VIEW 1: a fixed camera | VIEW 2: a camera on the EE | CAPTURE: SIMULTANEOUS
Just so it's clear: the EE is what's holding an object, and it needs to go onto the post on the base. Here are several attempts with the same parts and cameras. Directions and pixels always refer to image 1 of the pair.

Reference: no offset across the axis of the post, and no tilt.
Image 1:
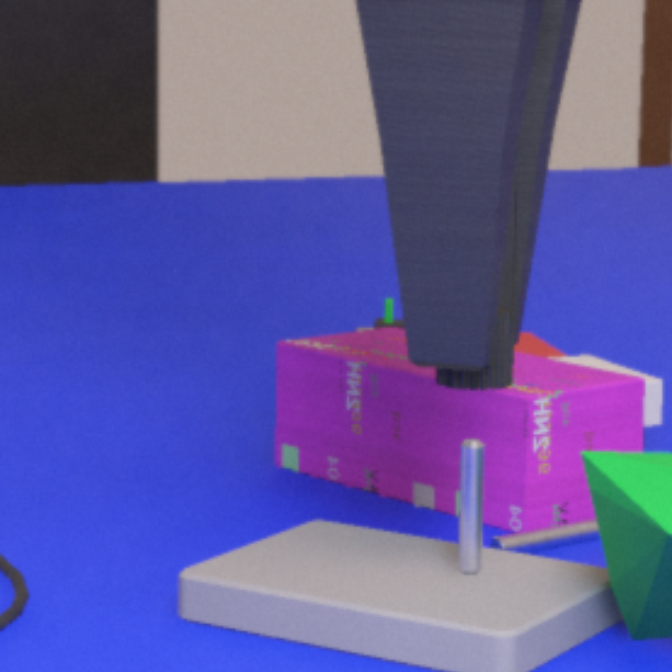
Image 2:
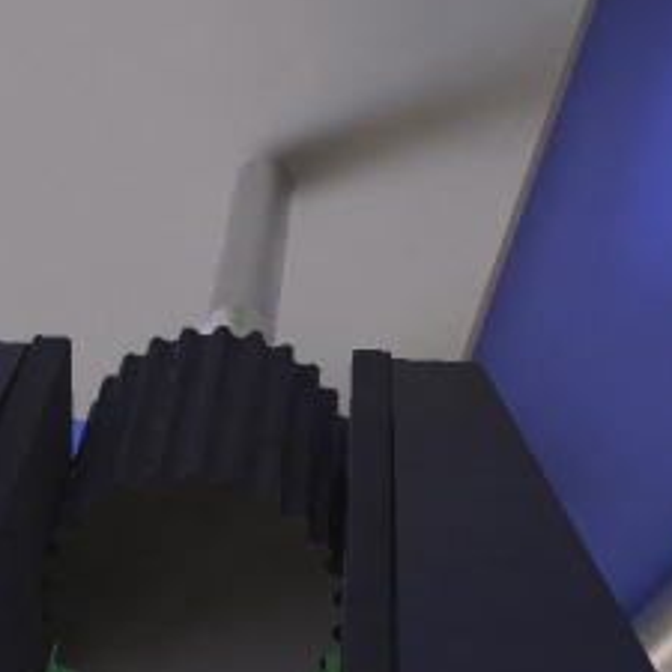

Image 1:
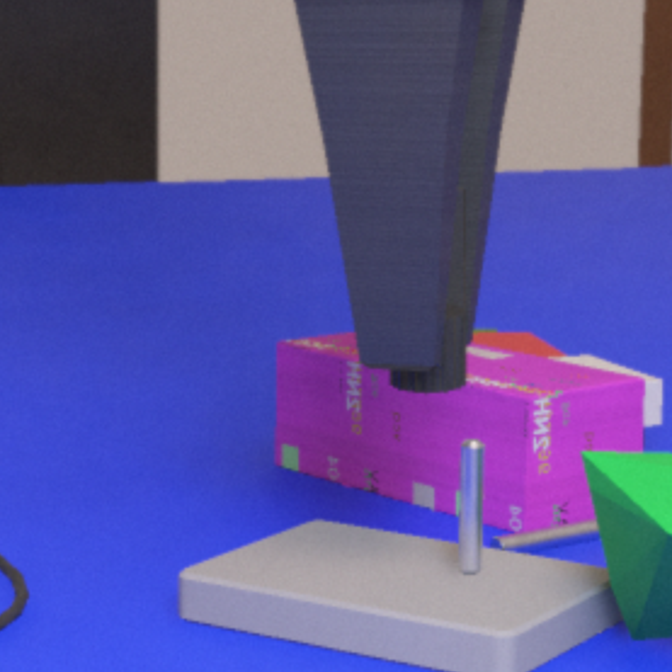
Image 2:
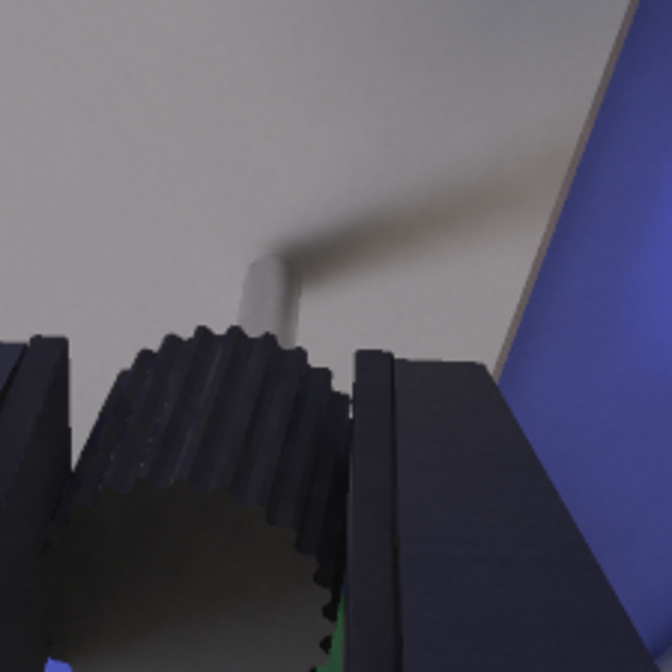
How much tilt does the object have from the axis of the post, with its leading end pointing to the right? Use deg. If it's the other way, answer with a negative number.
1
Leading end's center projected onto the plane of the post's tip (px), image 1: (426, 436)
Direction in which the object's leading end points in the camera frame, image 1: [0.01, 0.96, 0.29]

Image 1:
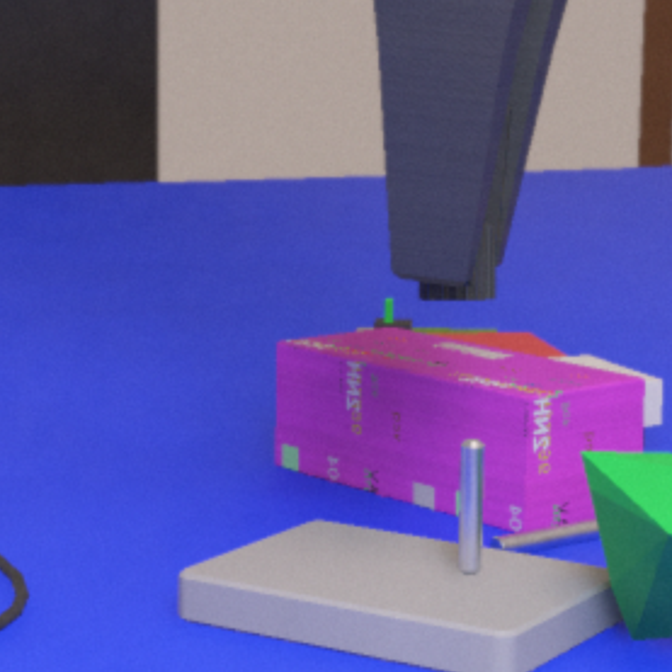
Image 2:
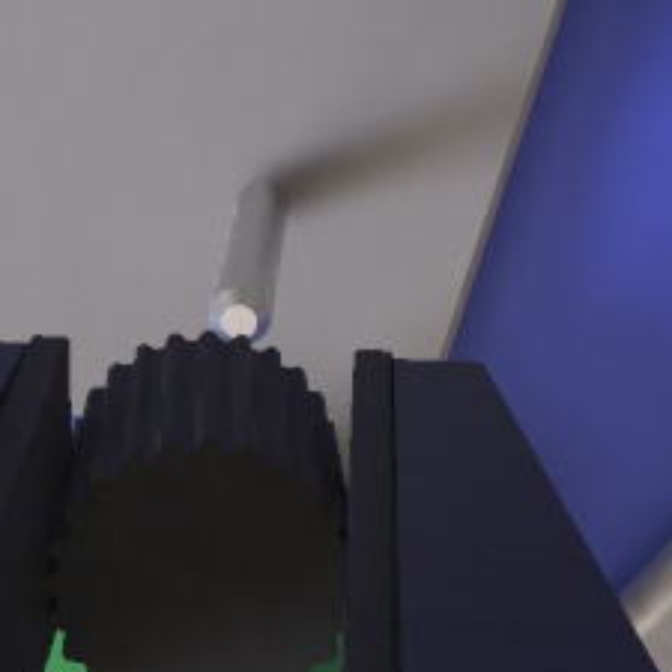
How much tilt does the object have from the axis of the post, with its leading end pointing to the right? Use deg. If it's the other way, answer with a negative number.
2
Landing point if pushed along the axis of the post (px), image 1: (454, 438)
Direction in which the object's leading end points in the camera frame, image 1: [0.01, 1.00, 0.10]

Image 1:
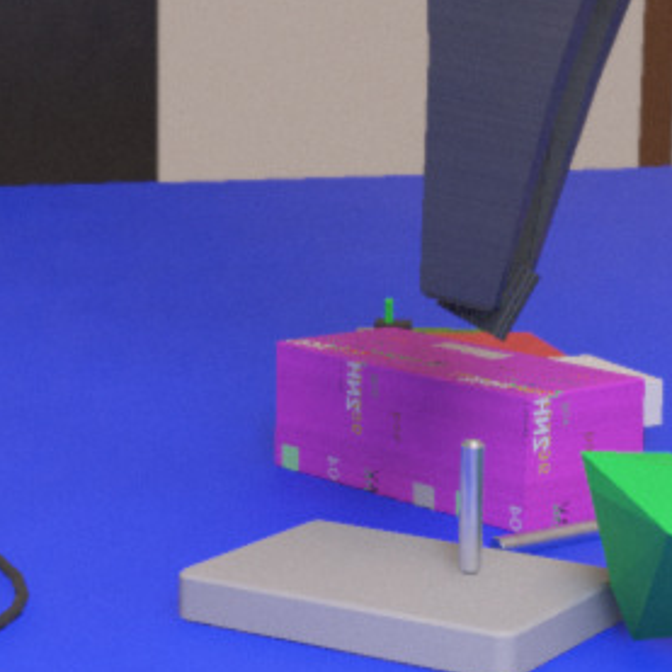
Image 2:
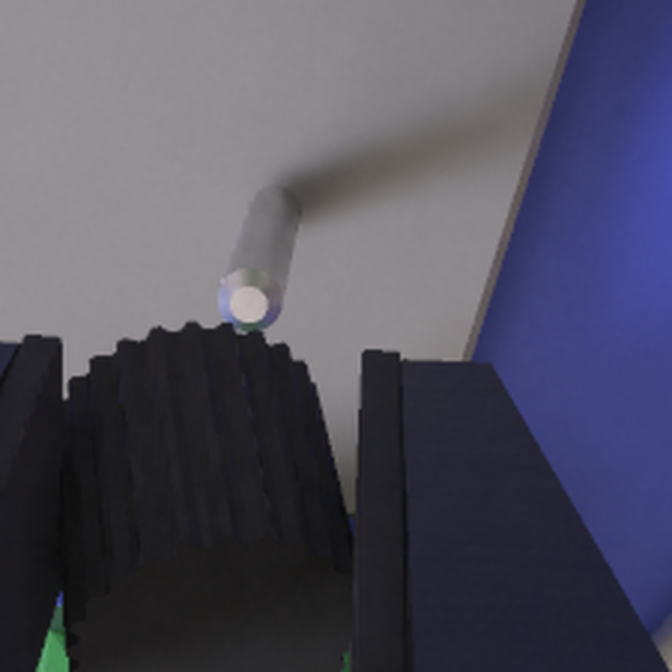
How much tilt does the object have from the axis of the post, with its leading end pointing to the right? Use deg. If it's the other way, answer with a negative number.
-28
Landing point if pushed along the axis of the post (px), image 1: (467, 441)
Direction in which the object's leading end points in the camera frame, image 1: [-0.49, 0.87, 0.09]

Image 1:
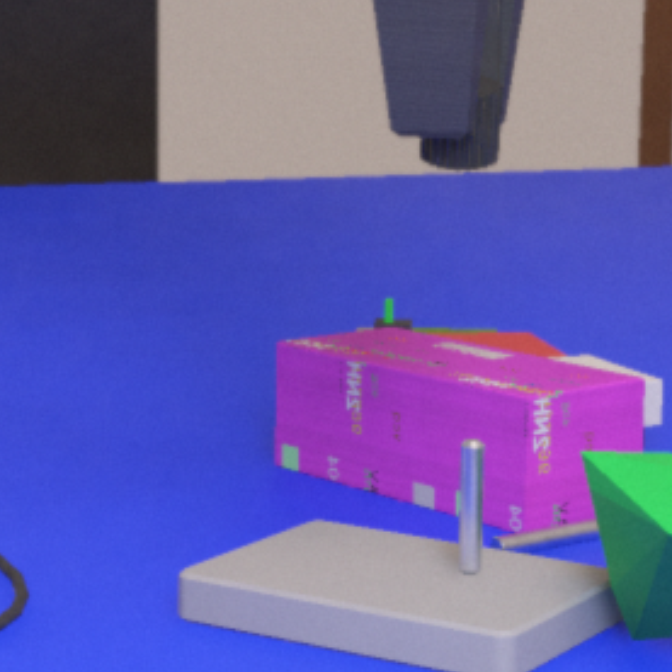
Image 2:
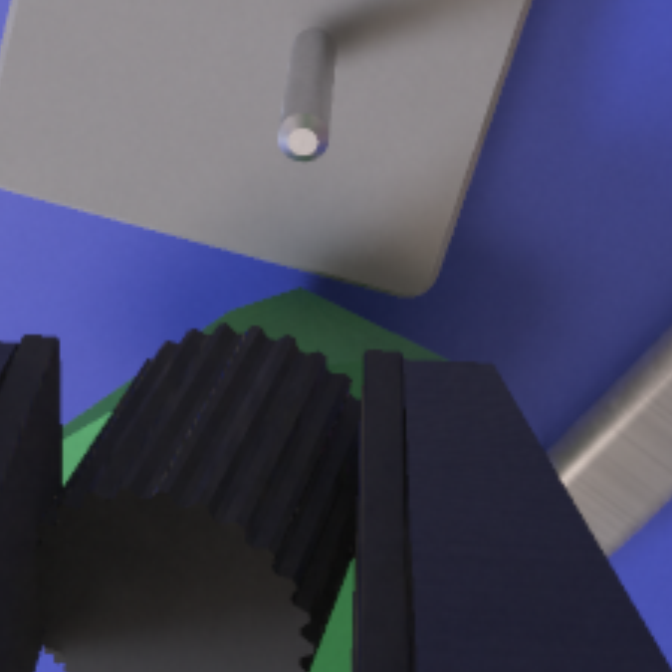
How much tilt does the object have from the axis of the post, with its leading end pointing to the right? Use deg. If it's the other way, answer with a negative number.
-2
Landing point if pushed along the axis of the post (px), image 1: (452, 439)
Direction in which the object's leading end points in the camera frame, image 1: [-0.03, 0.90, 0.44]
